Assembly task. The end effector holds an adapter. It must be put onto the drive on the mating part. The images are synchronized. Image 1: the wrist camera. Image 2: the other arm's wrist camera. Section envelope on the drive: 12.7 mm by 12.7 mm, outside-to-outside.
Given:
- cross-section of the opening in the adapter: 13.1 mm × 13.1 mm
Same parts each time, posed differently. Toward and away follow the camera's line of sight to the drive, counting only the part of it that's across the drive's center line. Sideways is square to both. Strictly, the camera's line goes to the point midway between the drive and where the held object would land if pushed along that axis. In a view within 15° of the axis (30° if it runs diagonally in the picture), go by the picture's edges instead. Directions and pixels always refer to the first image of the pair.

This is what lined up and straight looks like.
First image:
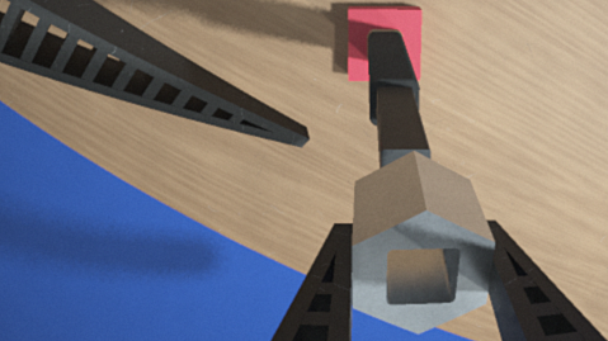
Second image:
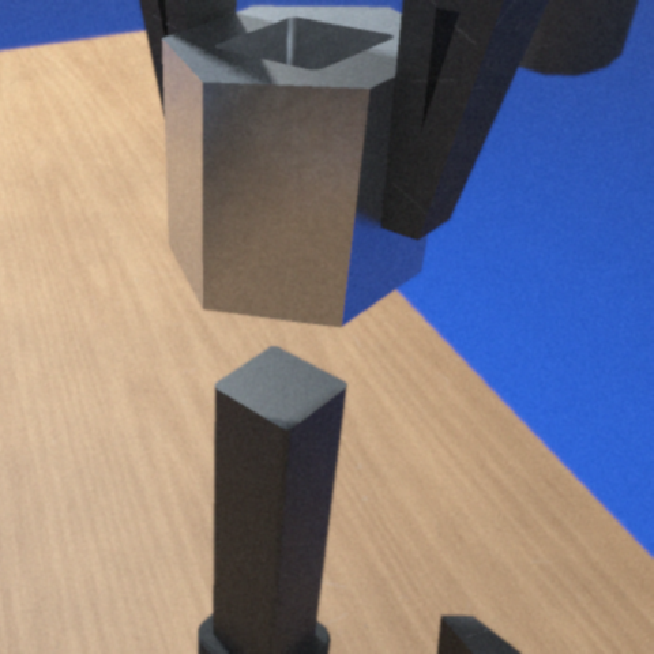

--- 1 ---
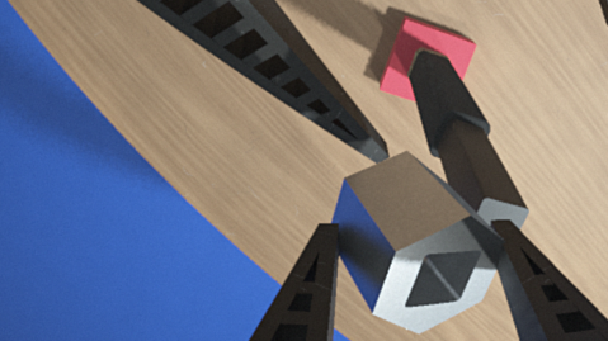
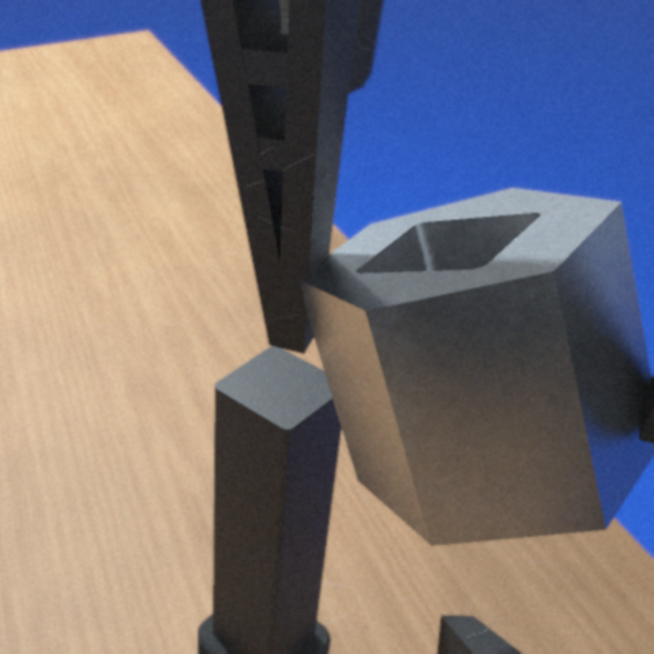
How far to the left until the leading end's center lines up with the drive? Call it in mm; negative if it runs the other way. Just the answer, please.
-23.6
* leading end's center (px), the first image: [387, 207]
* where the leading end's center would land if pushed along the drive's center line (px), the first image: [386, 196]

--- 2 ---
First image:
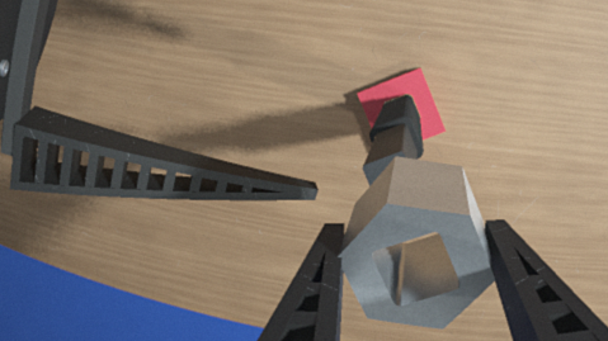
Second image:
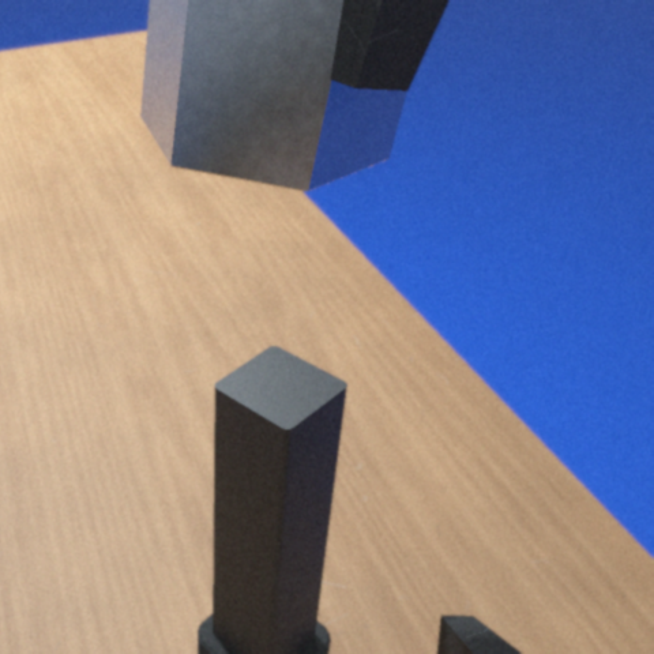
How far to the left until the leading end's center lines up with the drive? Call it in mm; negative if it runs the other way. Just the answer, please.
8.0
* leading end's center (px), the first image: [419, 212]
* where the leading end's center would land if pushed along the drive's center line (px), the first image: [418, 178]

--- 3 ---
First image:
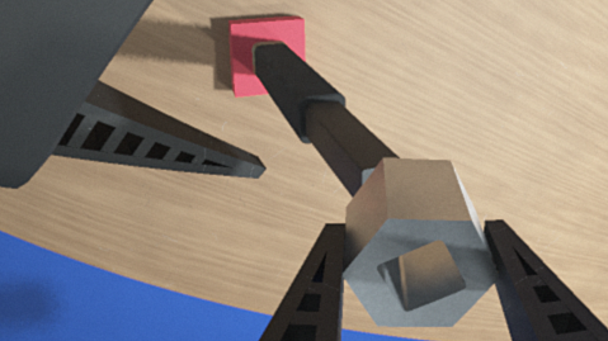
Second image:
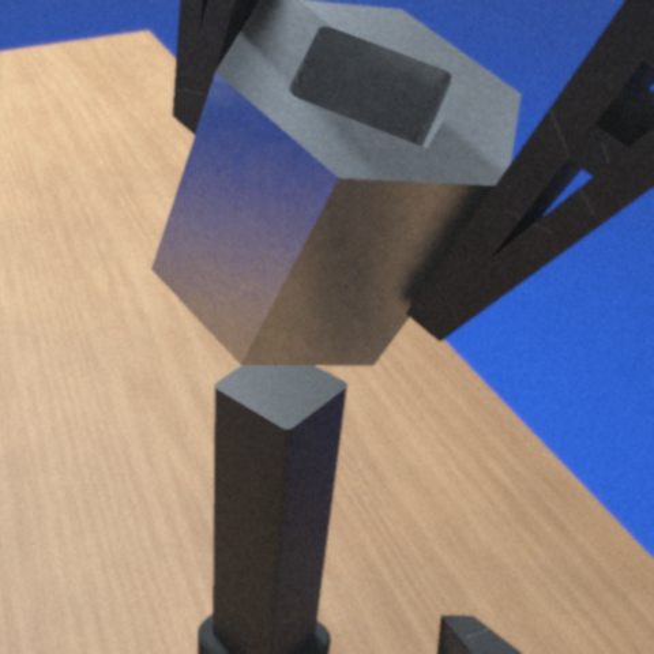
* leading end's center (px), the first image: [411, 209]
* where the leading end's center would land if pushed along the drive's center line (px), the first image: [376, 171]

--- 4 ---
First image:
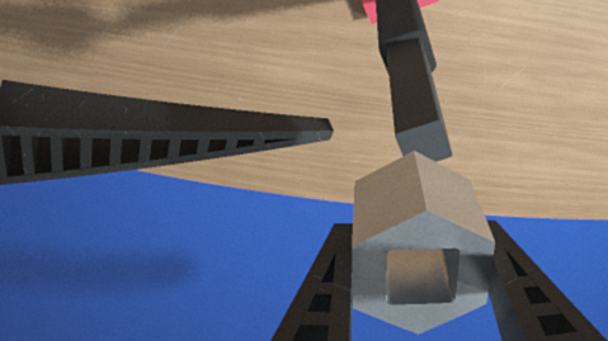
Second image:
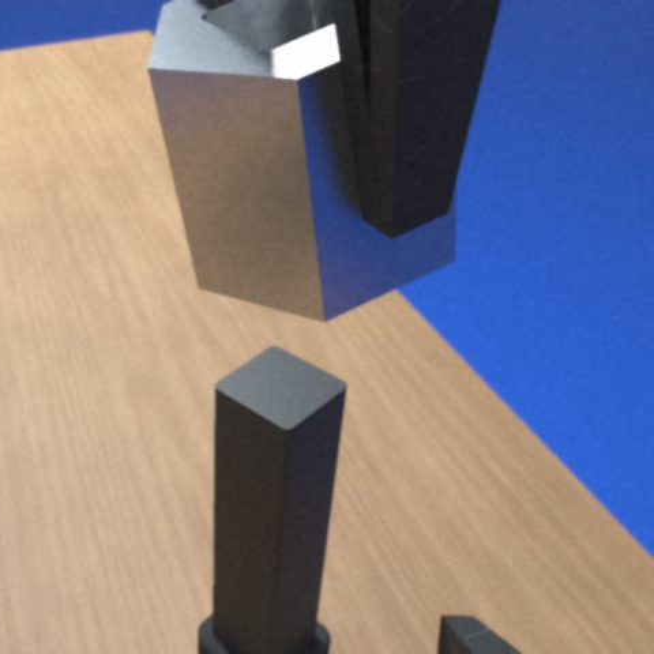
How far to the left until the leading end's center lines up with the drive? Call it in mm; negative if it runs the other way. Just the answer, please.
-5.3
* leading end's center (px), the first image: [411, 209]
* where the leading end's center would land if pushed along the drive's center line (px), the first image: [404, 146]
